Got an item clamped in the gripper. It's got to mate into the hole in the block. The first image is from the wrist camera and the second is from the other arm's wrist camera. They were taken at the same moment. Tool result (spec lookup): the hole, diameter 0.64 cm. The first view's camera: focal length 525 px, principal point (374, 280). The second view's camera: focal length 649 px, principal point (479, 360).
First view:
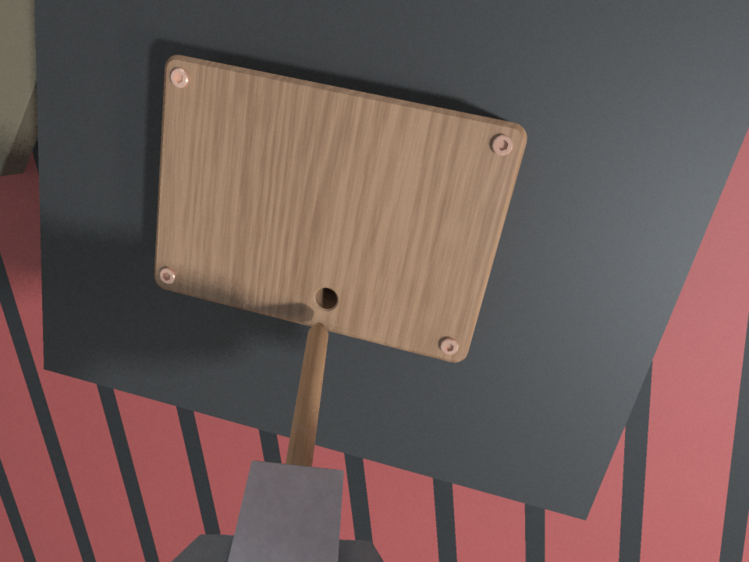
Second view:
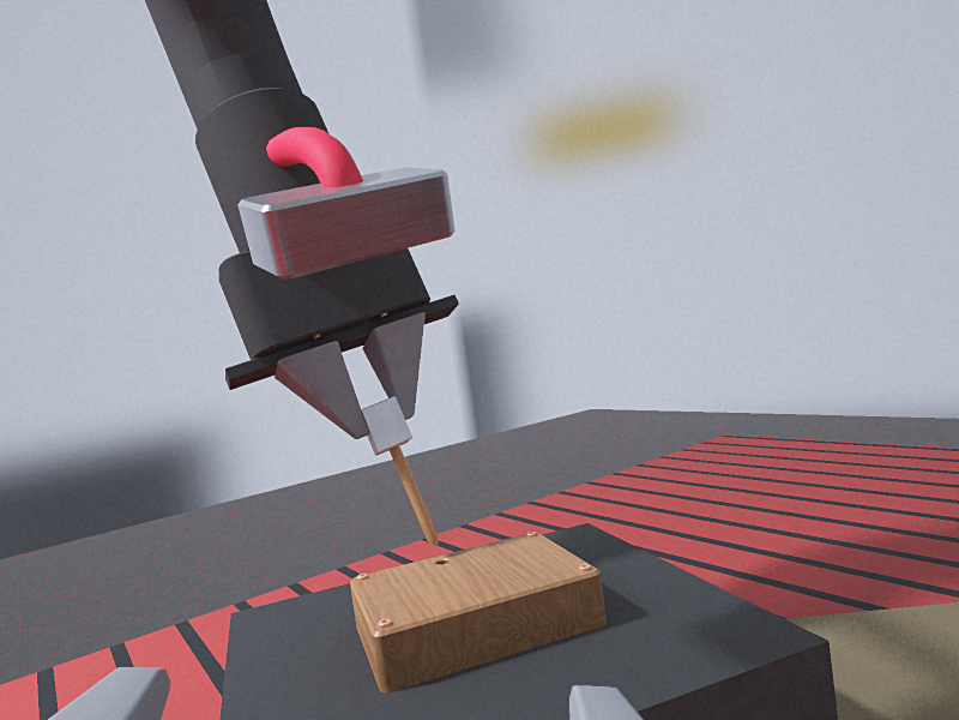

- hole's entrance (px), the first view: (325, 299)
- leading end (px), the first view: (319, 326)
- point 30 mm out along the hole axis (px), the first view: (291, 343)
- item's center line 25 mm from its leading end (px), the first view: (309, 395)
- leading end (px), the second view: (435, 545)
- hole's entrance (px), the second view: (442, 561)
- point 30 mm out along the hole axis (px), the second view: (433, 497)
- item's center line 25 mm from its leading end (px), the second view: (414, 495)
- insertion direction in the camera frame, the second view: [0.14, 0.99, 0.04]
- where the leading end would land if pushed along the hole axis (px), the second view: (437, 558)
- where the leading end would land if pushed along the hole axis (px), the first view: (325, 317)
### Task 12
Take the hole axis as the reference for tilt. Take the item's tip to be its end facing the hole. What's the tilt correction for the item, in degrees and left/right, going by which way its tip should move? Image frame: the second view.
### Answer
15° left
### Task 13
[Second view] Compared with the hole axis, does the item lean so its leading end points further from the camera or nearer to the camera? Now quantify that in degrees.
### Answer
12° nearer
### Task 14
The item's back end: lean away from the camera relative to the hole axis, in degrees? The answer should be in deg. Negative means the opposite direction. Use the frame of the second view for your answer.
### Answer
12
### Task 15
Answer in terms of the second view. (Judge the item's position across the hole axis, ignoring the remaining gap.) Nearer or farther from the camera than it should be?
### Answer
farther
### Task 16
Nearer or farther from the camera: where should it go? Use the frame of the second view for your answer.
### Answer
nearer
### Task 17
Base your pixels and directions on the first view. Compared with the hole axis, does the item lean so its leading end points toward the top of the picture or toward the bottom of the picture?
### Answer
up
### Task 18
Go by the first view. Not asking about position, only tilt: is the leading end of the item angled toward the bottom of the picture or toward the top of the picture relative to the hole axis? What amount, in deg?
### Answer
17° up
